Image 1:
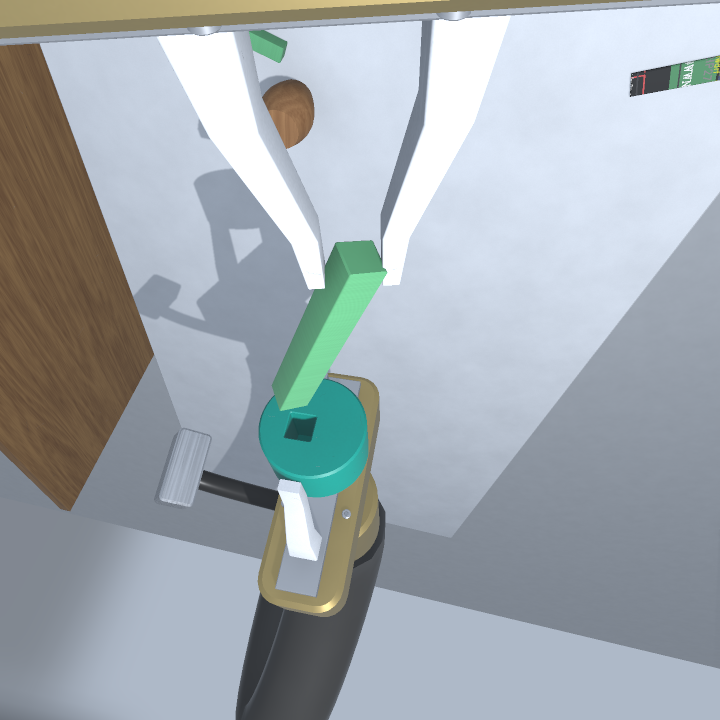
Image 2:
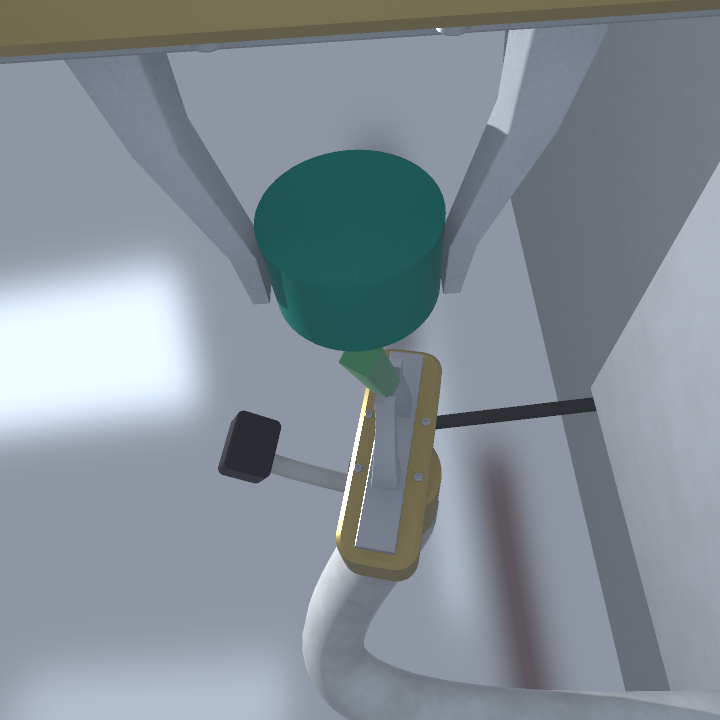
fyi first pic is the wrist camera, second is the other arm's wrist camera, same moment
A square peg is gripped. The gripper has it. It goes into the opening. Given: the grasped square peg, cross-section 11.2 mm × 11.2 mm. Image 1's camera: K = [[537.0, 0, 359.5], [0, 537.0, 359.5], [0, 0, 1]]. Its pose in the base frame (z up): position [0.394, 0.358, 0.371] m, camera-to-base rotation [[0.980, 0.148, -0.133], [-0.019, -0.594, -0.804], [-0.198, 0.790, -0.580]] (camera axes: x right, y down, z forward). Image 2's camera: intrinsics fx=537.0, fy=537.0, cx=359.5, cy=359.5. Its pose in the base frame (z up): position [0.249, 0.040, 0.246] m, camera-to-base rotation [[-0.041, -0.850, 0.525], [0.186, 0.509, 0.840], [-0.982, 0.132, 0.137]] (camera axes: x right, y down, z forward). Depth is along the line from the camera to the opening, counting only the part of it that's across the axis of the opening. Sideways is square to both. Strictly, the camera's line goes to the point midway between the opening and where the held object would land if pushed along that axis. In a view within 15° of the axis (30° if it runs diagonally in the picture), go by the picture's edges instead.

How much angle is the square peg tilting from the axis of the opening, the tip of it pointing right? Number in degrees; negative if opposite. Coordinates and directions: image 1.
-20.8

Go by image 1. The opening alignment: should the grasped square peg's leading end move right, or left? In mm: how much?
0 mm

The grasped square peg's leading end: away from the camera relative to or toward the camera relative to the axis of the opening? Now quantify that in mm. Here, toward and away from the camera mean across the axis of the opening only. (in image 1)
0 mm

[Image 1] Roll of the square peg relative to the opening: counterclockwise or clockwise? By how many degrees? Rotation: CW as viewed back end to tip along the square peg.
32.2° counterclockwise

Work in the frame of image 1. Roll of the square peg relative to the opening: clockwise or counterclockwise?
counterclockwise

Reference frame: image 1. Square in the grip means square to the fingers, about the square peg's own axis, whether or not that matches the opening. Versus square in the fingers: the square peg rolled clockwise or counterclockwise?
counterclockwise
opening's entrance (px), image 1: (300, 426)
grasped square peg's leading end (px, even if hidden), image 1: (289, 395)
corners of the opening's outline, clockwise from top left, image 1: (290, 412), (316, 416), (310, 441), (283, 436)
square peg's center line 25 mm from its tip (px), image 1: (306, 363)
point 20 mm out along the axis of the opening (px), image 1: (293, 406)
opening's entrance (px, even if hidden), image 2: (352, 298)
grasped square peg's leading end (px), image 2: (360, 354)
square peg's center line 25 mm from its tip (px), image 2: (370, 366)
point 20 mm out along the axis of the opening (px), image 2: (358, 338)
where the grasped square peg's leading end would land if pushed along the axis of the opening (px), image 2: (352, 298)
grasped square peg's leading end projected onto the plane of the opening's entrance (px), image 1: (300, 426)
